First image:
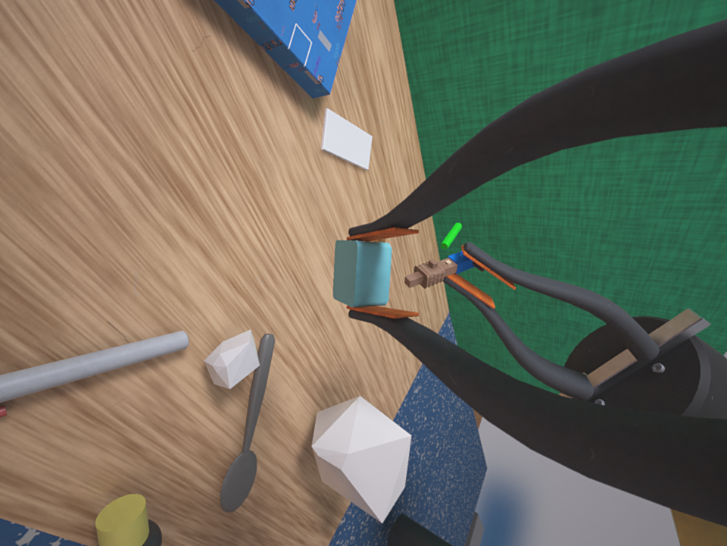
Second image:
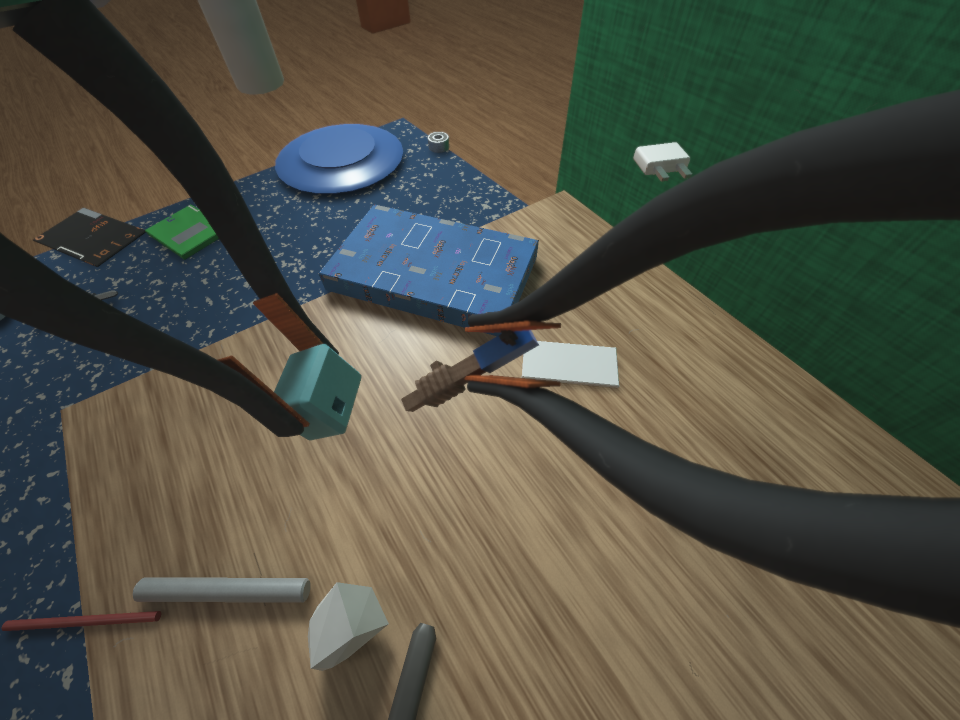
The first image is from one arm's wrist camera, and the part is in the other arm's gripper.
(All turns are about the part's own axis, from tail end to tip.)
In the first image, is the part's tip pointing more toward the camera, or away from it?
Toward
